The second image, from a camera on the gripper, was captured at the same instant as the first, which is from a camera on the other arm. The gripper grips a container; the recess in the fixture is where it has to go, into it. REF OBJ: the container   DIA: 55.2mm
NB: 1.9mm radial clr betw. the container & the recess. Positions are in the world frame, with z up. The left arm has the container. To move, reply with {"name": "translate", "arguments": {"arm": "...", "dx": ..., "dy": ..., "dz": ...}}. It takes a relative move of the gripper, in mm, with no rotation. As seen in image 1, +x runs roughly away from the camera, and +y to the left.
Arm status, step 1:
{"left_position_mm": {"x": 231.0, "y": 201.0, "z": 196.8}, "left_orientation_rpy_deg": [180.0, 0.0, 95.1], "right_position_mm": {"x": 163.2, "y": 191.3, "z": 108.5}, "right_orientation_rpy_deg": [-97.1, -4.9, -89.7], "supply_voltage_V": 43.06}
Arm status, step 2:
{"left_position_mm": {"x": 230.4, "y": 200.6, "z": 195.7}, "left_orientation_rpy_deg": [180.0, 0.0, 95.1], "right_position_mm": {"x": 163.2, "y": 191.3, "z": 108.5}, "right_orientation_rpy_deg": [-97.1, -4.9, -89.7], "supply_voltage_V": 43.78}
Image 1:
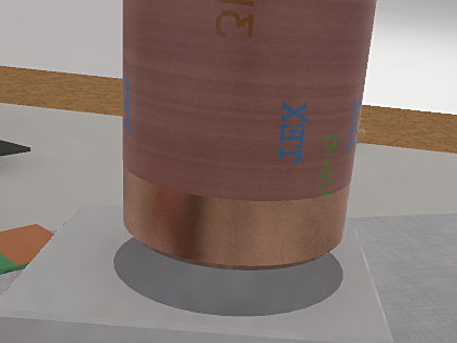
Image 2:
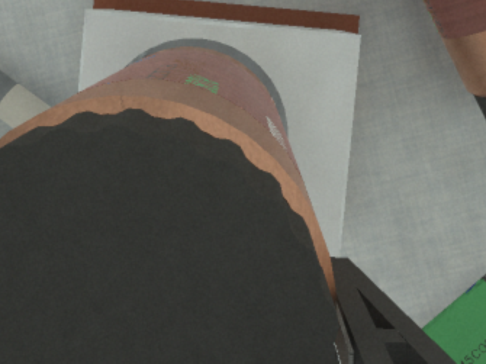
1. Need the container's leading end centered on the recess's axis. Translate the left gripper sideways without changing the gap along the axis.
{"name": "translate", "arguments": {"arm": "left", "dx": -0.1, "dy": 0.5, "dz": 0.0}}

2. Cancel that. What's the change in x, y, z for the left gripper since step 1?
{"x": -0.6, "y": -0.4, "z": -1.1}
